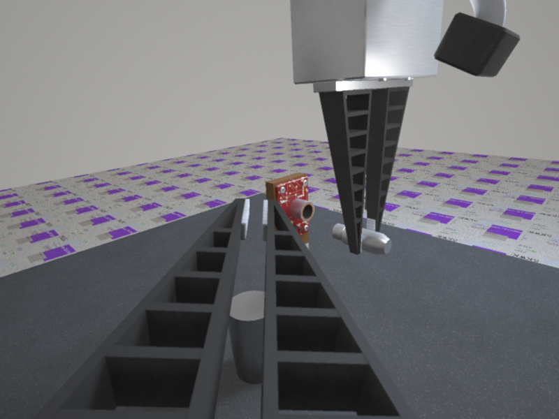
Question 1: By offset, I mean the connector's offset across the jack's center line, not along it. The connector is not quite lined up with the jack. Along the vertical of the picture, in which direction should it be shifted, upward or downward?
Upward
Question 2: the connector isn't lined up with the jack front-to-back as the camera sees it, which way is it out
back, away from the camera
